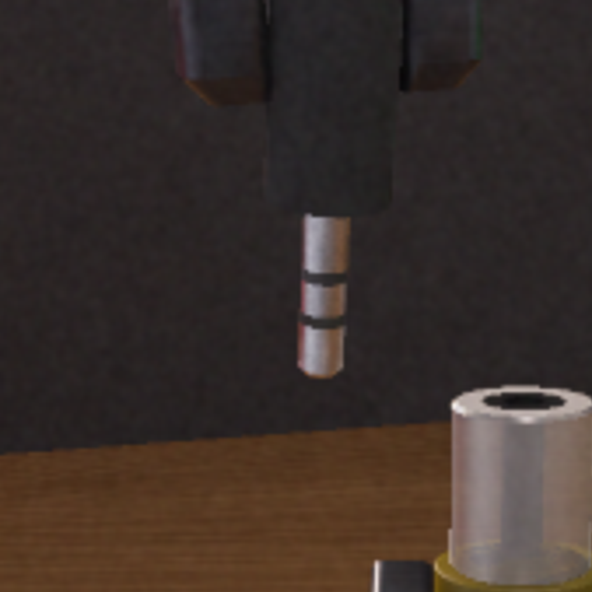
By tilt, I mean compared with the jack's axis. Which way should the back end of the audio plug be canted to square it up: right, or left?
It should be canted left.
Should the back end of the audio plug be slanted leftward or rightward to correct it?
It should be slanted leftward.
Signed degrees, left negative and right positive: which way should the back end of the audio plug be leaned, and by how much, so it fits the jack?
-4°
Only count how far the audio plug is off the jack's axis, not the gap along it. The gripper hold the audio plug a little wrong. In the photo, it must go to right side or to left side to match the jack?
Right side
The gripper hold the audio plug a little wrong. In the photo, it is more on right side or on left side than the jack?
Left side
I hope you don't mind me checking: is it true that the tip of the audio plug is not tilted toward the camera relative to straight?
Yes
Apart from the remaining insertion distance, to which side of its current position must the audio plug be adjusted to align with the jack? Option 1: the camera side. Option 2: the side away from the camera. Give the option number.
2
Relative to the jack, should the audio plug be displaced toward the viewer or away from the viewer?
Away from the viewer
